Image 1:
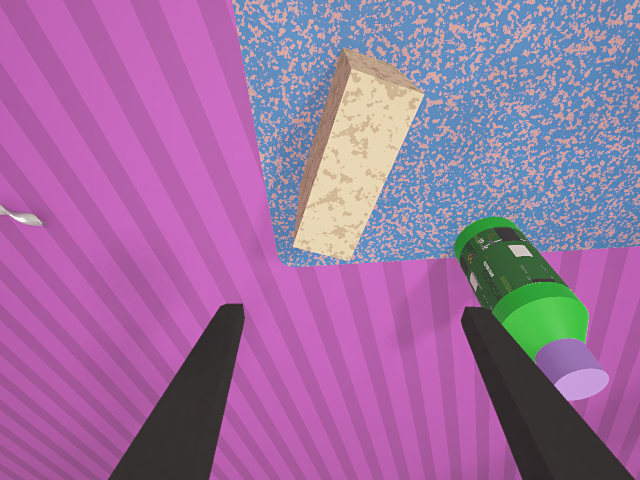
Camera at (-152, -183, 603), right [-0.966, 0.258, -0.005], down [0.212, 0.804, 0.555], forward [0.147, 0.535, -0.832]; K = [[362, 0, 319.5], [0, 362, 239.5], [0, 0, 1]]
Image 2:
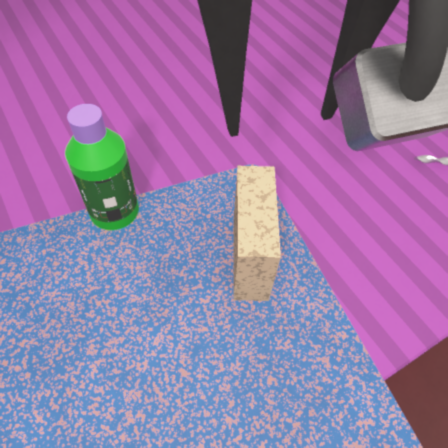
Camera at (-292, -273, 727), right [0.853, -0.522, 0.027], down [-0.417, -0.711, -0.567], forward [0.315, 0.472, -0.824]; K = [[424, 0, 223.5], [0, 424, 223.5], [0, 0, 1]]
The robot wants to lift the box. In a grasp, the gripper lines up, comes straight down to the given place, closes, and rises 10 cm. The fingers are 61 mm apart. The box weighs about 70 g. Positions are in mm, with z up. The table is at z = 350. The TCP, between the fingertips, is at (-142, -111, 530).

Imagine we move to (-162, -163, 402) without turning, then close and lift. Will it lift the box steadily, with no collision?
No

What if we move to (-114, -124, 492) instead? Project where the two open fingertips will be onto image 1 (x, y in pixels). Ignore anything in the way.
(175, 221) and (346, 223)

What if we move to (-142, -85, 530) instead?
(274, 367) and (466, 370)

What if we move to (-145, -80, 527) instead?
(289, 366) and (474, 369)

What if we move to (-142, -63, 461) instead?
(303, 278) and (423, 280)
